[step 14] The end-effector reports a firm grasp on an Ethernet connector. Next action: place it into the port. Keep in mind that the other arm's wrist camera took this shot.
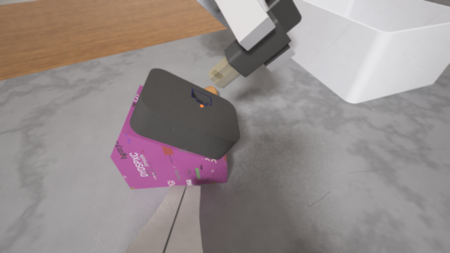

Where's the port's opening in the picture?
[201, 97]
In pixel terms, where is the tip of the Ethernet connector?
[215, 80]
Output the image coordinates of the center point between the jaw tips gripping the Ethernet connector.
[270, 49]
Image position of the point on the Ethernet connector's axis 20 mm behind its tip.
[241, 58]
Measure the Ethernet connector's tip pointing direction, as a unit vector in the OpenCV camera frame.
[-0.74, 0.51, 0.44]
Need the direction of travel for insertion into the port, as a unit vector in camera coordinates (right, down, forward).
[-0.54, 0.63, 0.55]
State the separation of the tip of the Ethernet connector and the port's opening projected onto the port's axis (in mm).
10.5
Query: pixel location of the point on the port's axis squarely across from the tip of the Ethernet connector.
[210, 83]
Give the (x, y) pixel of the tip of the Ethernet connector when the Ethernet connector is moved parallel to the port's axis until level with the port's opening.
[207, 93]
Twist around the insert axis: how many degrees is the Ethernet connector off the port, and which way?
12°, counterclockwise
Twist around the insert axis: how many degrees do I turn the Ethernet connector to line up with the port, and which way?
12°, clockwise
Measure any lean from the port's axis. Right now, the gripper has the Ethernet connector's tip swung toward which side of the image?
Left
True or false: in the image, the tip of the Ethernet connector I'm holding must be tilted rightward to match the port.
True
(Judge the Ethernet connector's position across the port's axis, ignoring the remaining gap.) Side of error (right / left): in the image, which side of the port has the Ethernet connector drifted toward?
Right
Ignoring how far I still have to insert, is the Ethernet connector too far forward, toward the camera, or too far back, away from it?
It's too far back.
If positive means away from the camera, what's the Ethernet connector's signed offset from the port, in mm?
+7.4 mm
